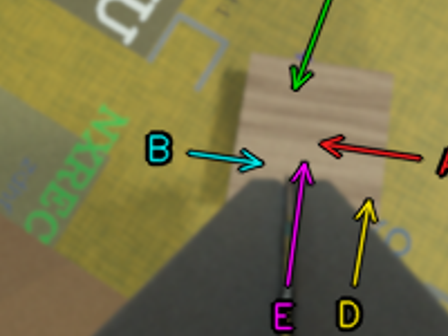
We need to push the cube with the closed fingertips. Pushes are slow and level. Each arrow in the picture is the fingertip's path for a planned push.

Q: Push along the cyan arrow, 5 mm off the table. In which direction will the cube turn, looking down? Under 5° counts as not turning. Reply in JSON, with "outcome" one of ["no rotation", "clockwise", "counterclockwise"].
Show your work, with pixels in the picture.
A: The push goes from (189, 153) to (260, 163).
In the picture, it goes mostly right.
The center of mass is at (310, 140).
The push's line passes below the center of mass.
Pushing right, below the center of mass, turns it counterclockwise.
Answer: {"outcome": "counterclockwise"}
